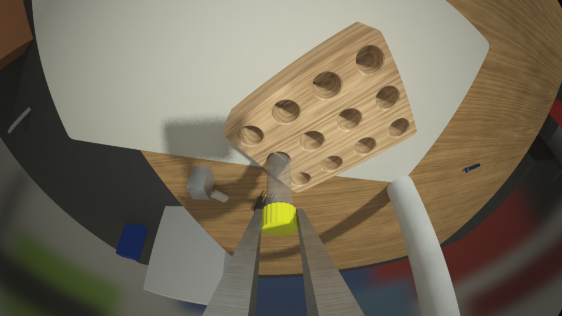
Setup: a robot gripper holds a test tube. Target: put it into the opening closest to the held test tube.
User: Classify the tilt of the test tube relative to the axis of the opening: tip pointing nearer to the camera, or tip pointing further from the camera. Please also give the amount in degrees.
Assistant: 0.1° further
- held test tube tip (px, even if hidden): (278, 160)
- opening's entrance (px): (278, 160)
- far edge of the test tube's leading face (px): (278, 167)
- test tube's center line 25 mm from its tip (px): (279, 183)
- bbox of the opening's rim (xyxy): [266, 152, 289, 168]
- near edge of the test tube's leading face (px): (278, 153)
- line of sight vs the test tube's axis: 45.8°
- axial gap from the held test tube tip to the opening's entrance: 0.02 cm
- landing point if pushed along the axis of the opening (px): (278, 160)
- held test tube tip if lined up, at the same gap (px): (278, 160)
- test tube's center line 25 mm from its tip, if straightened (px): (278, 183)
